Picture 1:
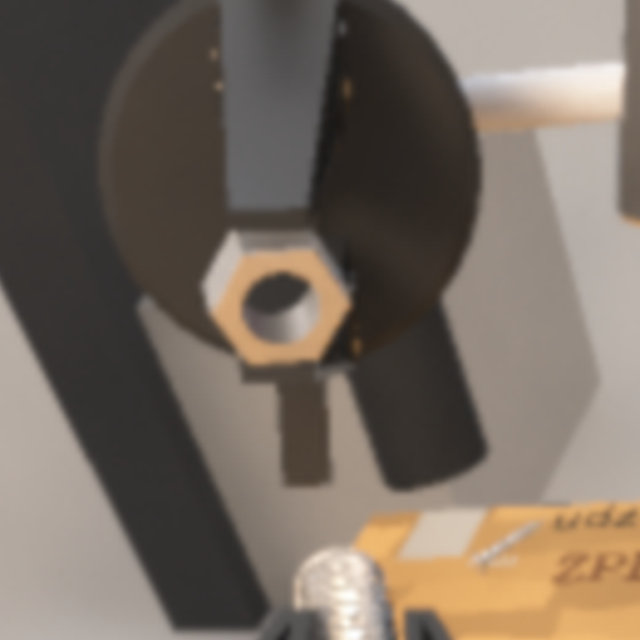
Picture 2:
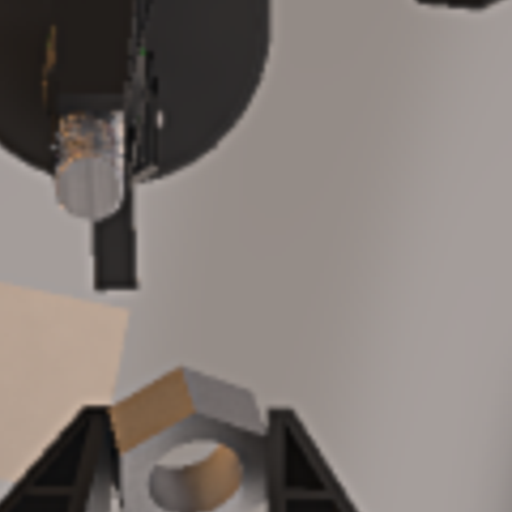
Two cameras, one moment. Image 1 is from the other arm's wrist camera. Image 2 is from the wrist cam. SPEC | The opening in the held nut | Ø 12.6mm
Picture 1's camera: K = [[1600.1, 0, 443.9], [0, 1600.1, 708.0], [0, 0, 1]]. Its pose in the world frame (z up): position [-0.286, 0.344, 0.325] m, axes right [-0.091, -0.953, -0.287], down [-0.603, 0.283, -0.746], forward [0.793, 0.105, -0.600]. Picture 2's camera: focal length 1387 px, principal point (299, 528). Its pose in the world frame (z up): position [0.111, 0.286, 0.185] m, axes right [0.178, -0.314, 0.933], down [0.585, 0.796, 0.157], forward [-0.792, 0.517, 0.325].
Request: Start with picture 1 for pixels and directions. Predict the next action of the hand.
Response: Tilt the held nut's rear end 5 deg to the right and 9 deg away from the viewer, pivoting on its leading end. Shift the held nut 0.45 cm to the right and 1.35 cm away from the viewer. Then slide it straight on.
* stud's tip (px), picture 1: (341, 587)
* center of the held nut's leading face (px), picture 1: (281, 308)
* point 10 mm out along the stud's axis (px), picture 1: (337, 551)
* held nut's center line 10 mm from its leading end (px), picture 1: (273, 279)
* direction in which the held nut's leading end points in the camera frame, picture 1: [0.21, 0.65, -0.73]
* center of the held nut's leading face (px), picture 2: (180, 430)
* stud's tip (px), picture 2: (88, 189)
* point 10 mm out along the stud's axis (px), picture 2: (87, 214)
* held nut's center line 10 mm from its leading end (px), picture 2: (195, 478)
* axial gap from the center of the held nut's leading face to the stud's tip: 6.79 cm
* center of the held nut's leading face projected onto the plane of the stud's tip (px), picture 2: (167, 216)
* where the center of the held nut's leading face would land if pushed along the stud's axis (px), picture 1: (295, 493)
